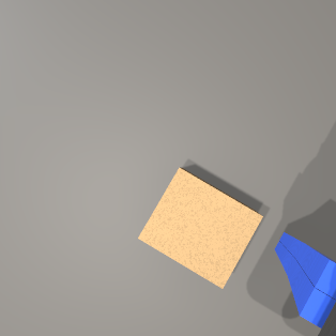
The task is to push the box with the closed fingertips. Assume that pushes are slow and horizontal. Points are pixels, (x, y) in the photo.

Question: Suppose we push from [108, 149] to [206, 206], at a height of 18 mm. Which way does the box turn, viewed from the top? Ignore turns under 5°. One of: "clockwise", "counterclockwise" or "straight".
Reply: clockwise
